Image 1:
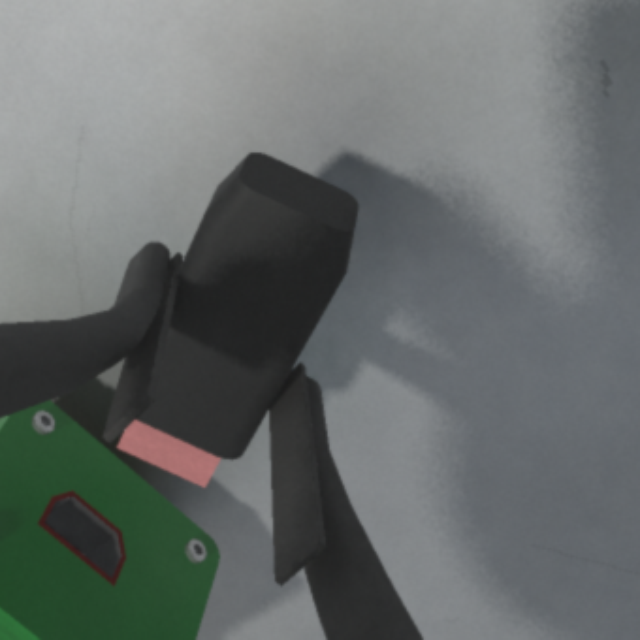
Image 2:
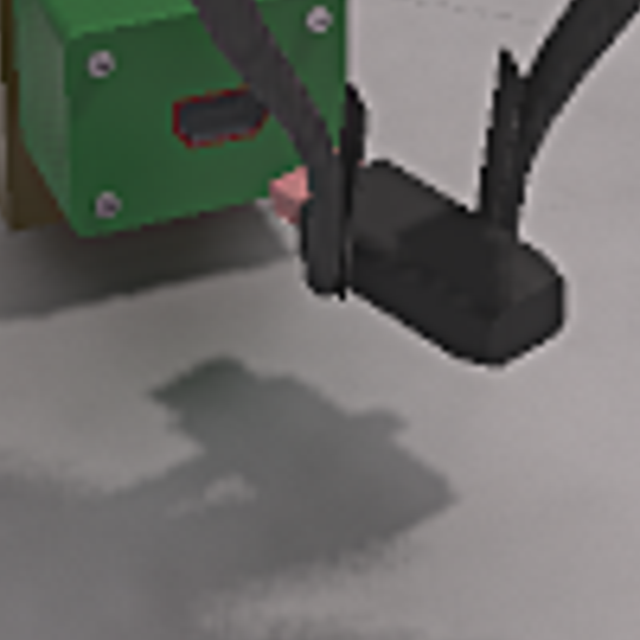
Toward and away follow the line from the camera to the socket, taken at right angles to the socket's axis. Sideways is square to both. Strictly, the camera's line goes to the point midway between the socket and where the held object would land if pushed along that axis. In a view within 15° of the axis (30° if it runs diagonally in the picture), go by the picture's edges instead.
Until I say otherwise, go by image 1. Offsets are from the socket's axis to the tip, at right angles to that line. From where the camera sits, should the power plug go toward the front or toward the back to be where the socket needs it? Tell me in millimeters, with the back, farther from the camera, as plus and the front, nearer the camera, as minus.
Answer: +3 mm
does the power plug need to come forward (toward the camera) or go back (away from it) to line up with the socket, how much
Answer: back, 3 mm
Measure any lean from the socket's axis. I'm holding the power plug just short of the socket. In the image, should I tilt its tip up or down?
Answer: Up
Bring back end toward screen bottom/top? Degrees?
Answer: Toward screen bottom, 18.8°
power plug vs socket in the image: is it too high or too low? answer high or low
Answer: high
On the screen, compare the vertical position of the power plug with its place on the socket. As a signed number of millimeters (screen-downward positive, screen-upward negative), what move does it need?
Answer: +3 mm
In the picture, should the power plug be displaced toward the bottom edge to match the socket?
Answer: Yes
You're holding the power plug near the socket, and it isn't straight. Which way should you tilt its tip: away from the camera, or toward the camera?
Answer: toward
